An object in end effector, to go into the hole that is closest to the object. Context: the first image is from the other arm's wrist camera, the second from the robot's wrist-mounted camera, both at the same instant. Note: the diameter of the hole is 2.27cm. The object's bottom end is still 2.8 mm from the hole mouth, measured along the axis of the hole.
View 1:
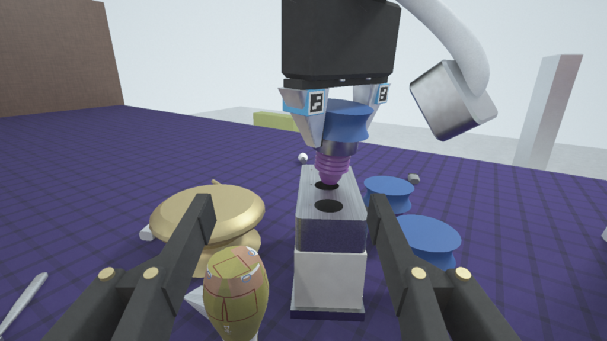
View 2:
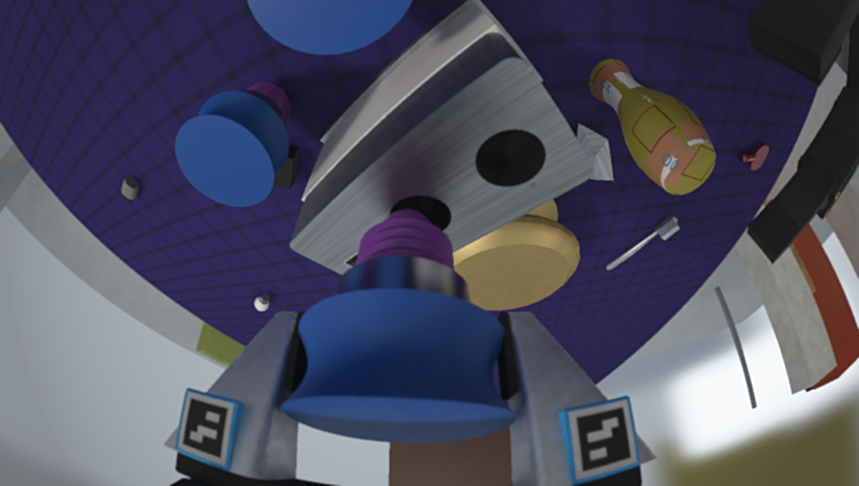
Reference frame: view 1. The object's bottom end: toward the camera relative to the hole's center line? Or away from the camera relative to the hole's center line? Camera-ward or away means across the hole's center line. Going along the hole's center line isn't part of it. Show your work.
View 1: tip at (329, 180), hole at (326, 185)
View 2: tip at (407, 225), hole at (420, 217)
Let g be the gap along the axis, d the offset away from view 1's camera, and s the offset to the right in view 1
s ≈ 2.2 mm
In view 1 it looks 4.3 mm out along the axis: 0.92 g + 0.4 d = 4.3
In view 2 it looks -4.7 mm across the axis (right is positive): -0.75 d - 0.67 s = -4.7
Solving: g = 2.8 mm, d = 4.3 mm
Answer: away

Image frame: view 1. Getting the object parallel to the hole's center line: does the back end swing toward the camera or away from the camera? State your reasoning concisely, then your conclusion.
If it were straight, the object would be seen about 67° from end-on
It's seen about 63° from end-on
Its back end leans 67 - 63 = 4° toward the camera, so its tip points away from the camera
Answer: away

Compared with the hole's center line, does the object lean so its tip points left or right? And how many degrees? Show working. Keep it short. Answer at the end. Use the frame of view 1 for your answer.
Tip at (329, 180)
50 mm back along its center line: (337, 128)
If it were straight, that would be at (331, 127)
The difference has a component of 5.3 px right
At about 1.18 px/mm, that's 5.3 / 1.18 = 4.5 mm
Its back end leans asin(4.5 / 50) = 5° that way, so its tip points left
Answer: 5° left

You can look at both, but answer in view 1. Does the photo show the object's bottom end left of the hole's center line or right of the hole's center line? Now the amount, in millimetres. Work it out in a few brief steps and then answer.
Tip at (329, 180), hole at (326, 185)
Gap along the axis ≈ 2.8 mm
Pushed straight in, it lands at (329, 183)
Its miss has a component of 2.3 px right
Scale that way ≈ 1.09 px/mm
Offset = 2.3 / 1.09 = 2.1 mm
Answer: 2.1 mm right

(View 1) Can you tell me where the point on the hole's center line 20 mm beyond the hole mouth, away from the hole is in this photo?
(327, 164)

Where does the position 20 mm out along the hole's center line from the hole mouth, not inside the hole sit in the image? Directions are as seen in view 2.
(419, 263)

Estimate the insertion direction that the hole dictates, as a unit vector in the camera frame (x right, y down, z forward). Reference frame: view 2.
[0.00, -0.79, 0.61]

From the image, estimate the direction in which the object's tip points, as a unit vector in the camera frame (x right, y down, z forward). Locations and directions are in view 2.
[-0.01, -0.71, 0.70]

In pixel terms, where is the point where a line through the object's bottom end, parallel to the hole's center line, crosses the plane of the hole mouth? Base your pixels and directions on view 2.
(407, 219)
